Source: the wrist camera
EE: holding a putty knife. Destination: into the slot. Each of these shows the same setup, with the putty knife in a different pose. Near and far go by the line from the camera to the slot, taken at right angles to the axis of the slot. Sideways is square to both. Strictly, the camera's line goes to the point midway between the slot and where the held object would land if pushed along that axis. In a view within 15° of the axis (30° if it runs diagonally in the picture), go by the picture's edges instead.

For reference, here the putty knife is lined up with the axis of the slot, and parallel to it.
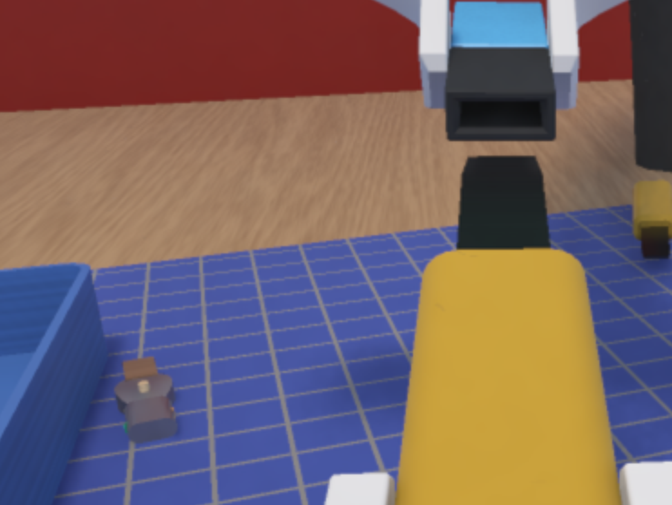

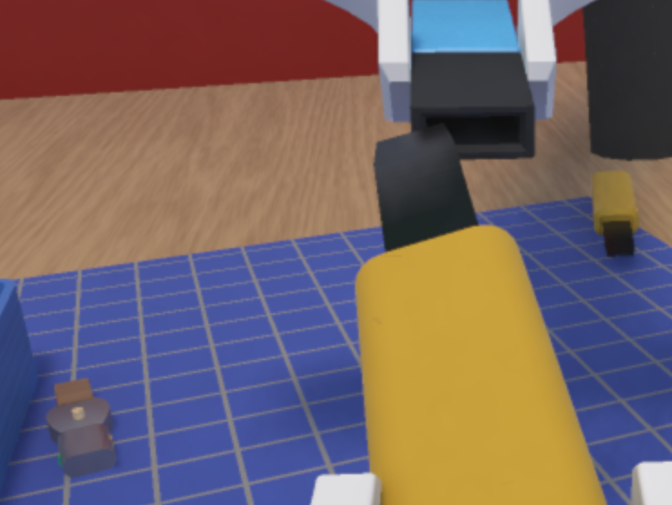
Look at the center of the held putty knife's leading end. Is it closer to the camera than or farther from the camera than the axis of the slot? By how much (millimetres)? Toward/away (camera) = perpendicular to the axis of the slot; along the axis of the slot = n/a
Closer, 0.2 mm

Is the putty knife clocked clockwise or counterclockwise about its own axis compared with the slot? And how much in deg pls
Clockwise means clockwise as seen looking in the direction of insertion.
Counterclockwise, 14 degrees

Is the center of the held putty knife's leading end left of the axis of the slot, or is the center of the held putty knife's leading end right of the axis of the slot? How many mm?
Left, 8.3 mm
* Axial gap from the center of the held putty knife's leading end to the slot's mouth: 1.3 mm

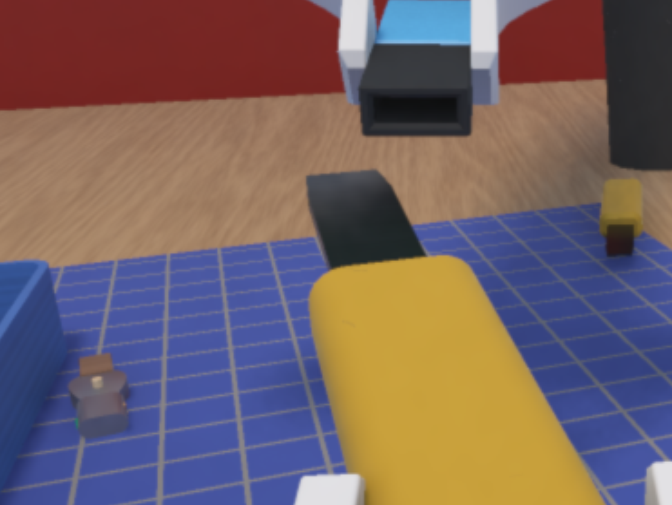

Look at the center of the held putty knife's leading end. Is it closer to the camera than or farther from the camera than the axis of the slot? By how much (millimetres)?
Farther, 3.1 mm

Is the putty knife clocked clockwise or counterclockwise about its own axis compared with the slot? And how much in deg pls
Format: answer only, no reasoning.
0 degrees

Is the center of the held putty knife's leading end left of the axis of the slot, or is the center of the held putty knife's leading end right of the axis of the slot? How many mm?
Left, 7.7 mm
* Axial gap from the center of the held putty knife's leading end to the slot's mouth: 24.4 mm

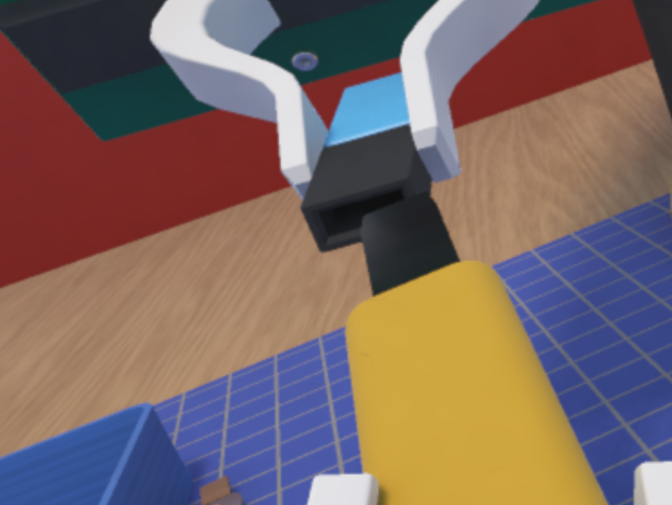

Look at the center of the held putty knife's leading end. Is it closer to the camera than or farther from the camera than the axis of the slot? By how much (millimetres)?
Closer, 6.7 mm

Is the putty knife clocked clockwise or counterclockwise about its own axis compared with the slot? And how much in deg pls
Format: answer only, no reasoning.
Counterclockwise, 3 degrees

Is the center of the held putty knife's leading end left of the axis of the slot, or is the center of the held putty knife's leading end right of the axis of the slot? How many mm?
Right, 4.0 mm
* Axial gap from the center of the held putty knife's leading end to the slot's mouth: 9.5 mm

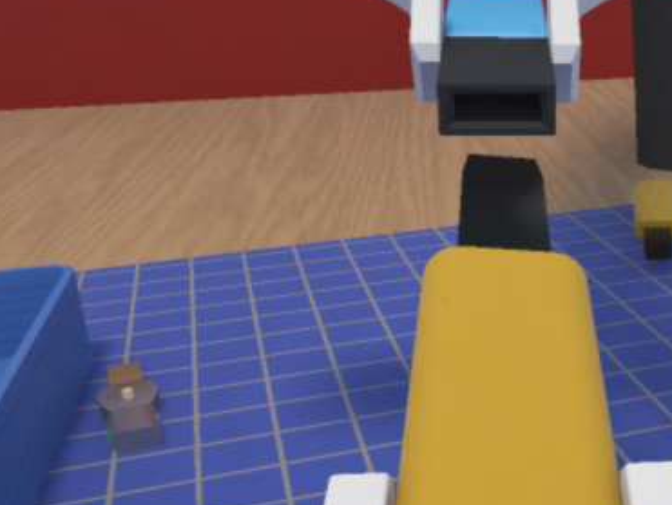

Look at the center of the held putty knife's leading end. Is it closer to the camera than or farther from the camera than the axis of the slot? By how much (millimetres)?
Farther, 4.5 mm

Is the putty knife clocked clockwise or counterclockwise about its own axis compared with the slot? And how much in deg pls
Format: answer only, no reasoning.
Clockwise, 5 degrees

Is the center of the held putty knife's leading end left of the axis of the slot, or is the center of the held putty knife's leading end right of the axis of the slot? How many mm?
Right, 0.5 mm
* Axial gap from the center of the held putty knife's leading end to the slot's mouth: 7.9 mm

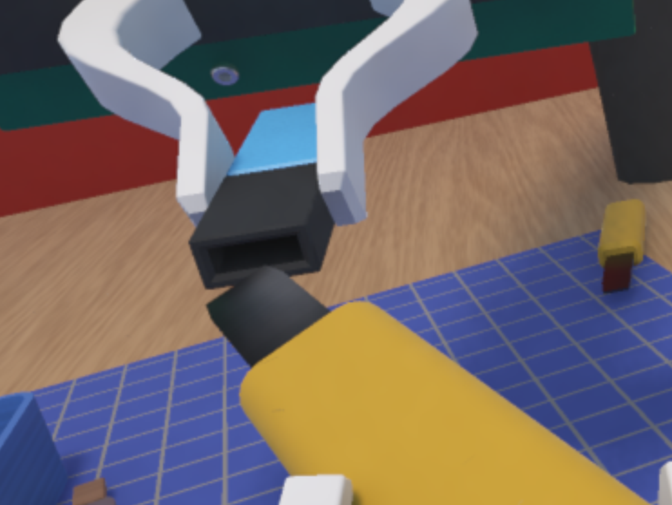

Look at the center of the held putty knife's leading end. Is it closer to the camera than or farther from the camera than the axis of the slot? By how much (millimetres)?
Closer, 0.2 mm

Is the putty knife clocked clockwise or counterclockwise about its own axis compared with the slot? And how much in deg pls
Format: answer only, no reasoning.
Counterclockwise, 17 degrees

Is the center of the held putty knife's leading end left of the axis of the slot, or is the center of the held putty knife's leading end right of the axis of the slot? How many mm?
Left, 0.5 mm
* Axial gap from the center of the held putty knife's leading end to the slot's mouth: 10.2 mm

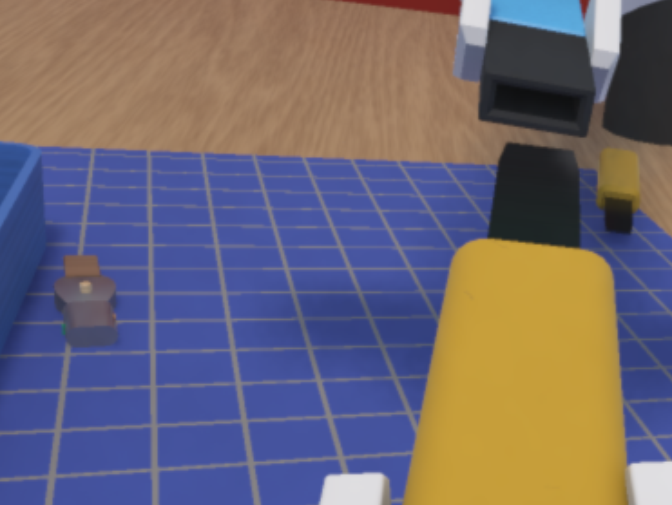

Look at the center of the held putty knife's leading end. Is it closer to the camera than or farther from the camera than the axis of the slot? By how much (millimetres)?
0.0 mm

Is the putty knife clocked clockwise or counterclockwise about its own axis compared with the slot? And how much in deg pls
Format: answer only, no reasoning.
Counterclockwise, 3 degrees

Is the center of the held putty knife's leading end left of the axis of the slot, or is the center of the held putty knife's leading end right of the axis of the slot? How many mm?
0.0 mm
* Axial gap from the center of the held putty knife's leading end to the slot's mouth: 16.1 mm

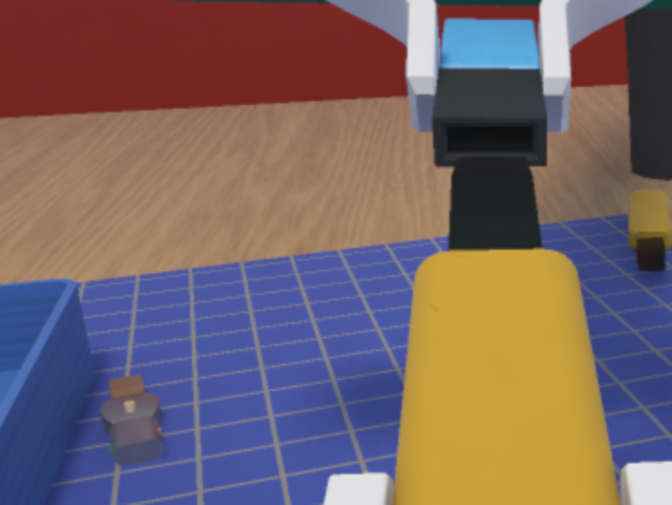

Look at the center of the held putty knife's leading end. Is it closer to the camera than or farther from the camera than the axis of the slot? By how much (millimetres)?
Closer, 1.7 mm

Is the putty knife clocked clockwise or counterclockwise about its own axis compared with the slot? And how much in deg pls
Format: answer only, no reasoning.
0 degrees

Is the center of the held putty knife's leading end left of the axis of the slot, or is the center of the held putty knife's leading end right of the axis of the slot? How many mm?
Right, 0.1 mm
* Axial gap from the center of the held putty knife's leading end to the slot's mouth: 11.9 mm
